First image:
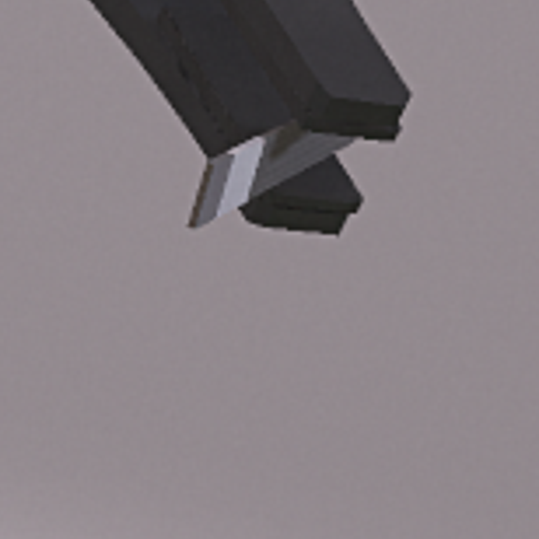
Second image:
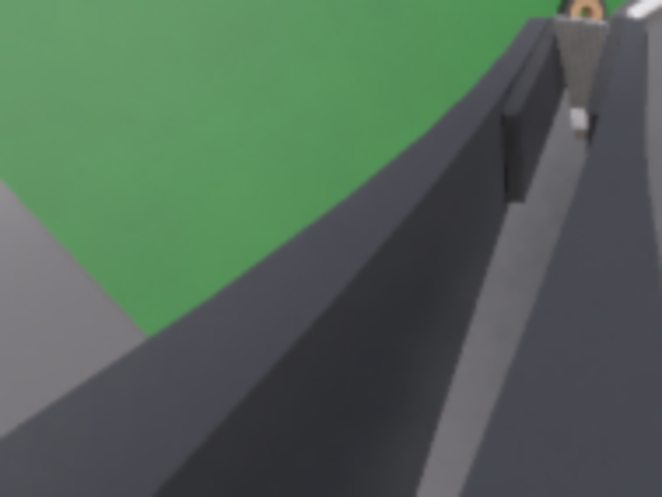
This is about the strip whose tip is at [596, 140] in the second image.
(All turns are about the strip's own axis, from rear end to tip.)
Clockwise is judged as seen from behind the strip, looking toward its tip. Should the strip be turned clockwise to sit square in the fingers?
No
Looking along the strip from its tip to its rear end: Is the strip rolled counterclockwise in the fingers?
Yes
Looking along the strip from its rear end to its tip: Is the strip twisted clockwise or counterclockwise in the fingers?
Clockwise
